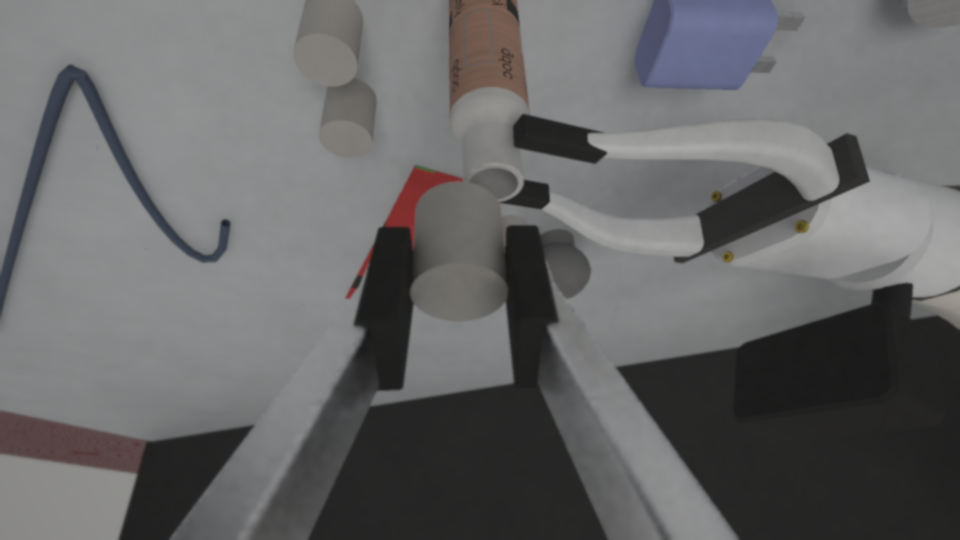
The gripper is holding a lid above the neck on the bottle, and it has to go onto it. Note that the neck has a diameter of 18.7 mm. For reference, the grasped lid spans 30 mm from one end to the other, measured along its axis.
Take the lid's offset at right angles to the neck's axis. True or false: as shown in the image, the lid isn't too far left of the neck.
False
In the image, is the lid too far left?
Yes
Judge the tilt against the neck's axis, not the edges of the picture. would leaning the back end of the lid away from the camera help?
yes
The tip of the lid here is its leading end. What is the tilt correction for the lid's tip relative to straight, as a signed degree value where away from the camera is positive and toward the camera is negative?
-9°
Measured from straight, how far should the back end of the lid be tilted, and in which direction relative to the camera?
9°, away from the camera
